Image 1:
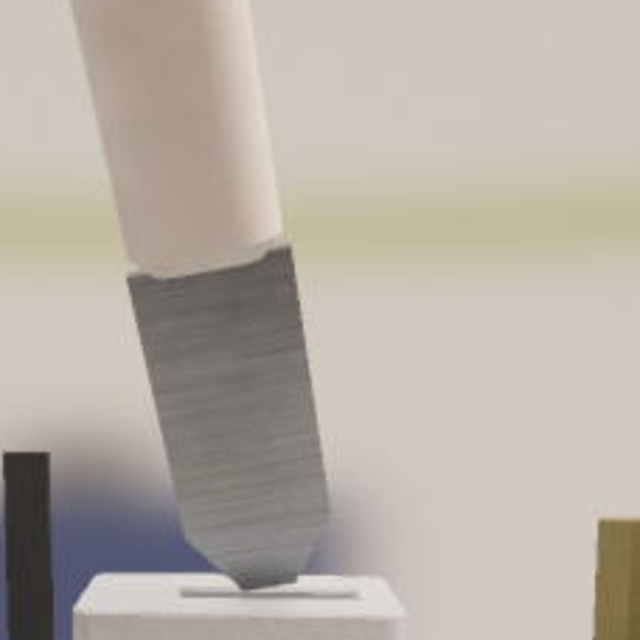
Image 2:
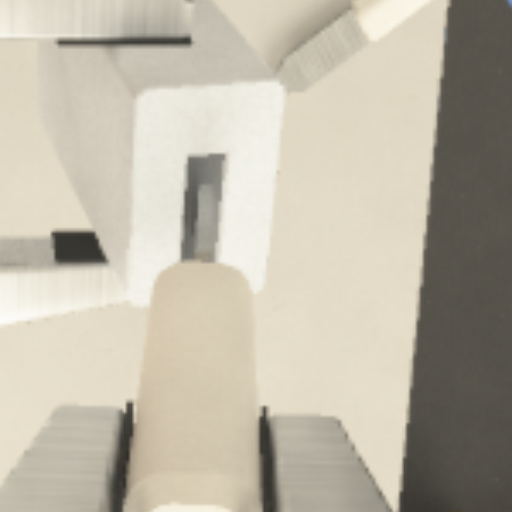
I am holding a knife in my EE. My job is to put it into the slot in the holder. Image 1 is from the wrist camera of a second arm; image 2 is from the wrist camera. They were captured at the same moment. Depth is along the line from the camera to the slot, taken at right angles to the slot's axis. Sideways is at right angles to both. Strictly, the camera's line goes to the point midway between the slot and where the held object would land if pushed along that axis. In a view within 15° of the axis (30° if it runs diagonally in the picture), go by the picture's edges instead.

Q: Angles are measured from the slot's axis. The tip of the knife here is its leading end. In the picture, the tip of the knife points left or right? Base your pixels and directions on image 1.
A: right
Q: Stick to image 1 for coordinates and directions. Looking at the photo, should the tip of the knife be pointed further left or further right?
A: It should be pointed further left.
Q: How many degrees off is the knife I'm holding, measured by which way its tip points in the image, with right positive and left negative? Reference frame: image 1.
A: 10°
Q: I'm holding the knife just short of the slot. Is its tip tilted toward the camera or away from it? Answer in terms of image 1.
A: Away from the camera.
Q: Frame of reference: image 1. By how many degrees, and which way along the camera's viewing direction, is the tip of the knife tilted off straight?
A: 19° away from the camera
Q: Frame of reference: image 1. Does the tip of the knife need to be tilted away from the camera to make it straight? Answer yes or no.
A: no
